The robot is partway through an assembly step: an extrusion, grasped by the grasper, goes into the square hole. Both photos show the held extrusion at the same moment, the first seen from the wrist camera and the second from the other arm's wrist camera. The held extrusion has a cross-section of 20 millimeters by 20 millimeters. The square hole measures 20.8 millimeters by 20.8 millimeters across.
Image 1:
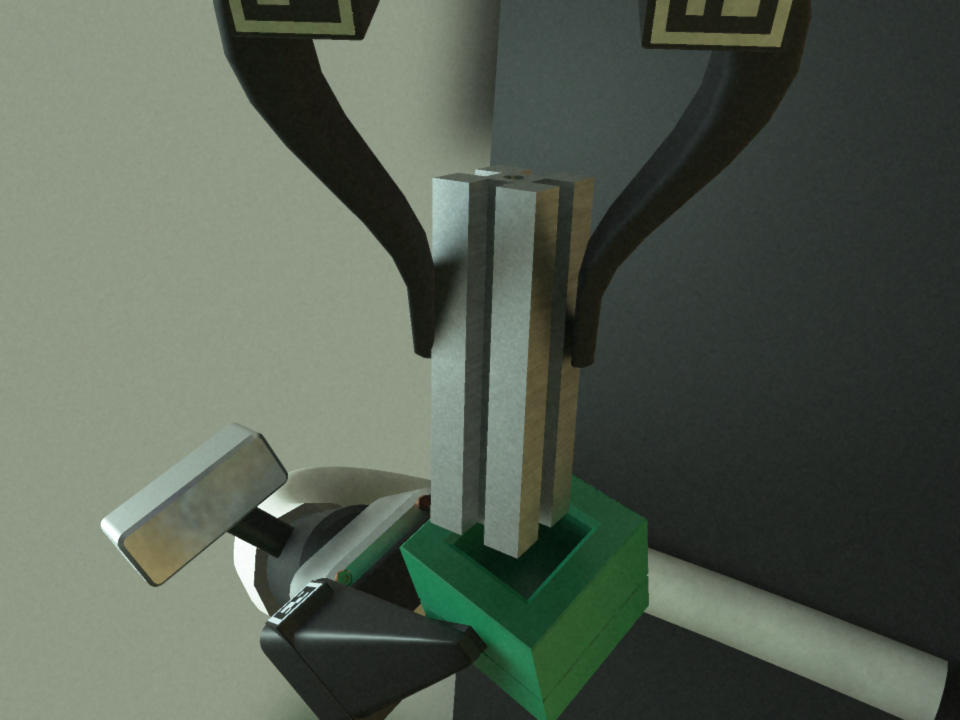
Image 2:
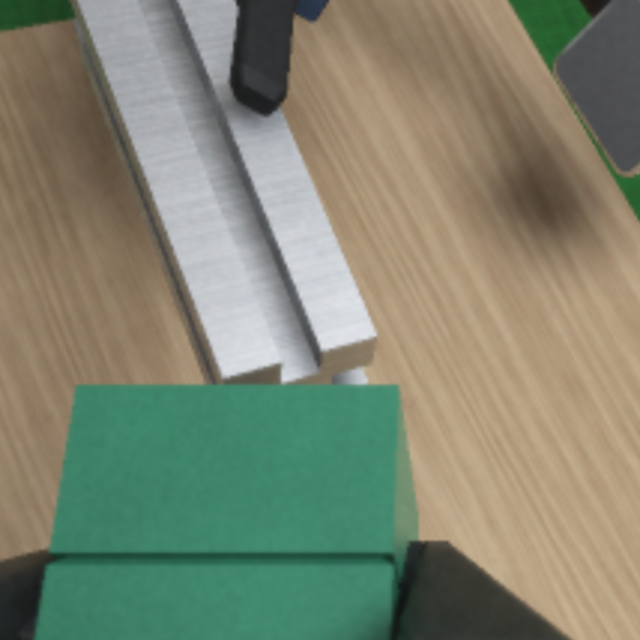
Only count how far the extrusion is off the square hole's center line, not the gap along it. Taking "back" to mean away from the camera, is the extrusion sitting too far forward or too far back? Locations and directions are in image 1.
too far forward
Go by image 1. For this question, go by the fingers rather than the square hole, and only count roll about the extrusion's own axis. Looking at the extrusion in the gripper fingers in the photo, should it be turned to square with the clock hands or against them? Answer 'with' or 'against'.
against
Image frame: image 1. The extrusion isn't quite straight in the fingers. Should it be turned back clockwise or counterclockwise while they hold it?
It should be turned back counterclockwise, 28 degrees.
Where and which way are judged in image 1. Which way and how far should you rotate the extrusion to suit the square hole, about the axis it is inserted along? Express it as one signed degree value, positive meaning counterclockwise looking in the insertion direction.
-11°
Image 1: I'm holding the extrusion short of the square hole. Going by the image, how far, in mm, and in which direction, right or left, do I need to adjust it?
3.4 mm, right
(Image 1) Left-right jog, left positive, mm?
-3.4 mm
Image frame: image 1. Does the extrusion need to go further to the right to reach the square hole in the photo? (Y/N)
Y
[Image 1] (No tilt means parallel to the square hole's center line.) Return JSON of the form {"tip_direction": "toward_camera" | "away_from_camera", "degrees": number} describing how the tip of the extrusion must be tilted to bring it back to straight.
{"tip_direction": "away_from_camera", "degrees": 21}
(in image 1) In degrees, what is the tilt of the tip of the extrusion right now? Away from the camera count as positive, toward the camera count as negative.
-21°
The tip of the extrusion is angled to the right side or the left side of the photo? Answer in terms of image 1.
It is angled to the left side.
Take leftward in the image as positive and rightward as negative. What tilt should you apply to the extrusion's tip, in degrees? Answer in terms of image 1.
-13°
